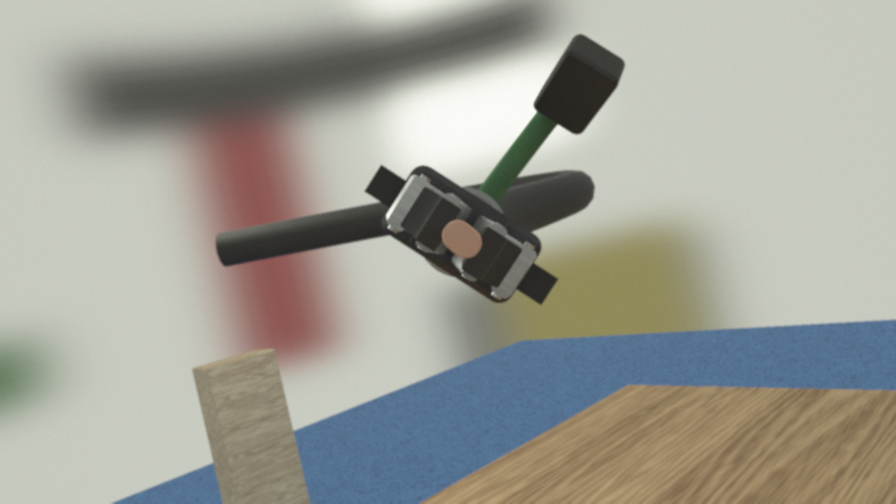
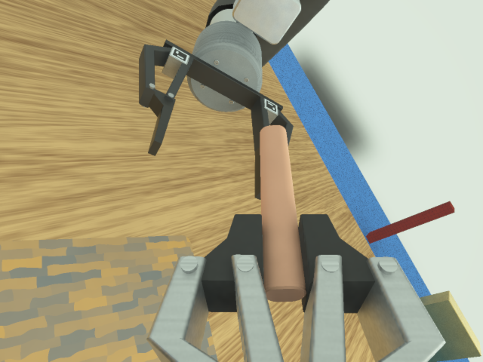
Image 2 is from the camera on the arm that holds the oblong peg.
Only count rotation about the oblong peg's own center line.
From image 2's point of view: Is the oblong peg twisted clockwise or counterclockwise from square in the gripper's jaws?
counterclockwise
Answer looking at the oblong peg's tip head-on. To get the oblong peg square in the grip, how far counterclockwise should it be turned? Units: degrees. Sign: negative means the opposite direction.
7
